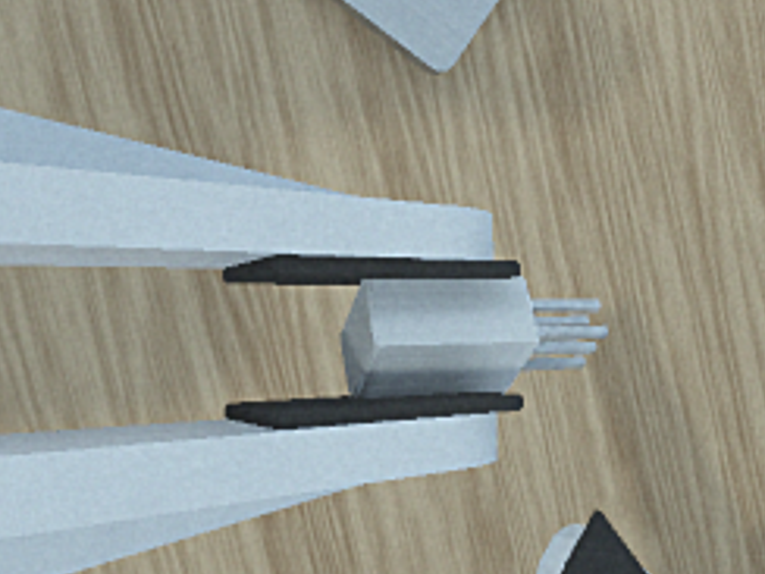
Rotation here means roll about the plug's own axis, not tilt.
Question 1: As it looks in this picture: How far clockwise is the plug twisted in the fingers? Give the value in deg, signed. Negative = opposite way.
-31
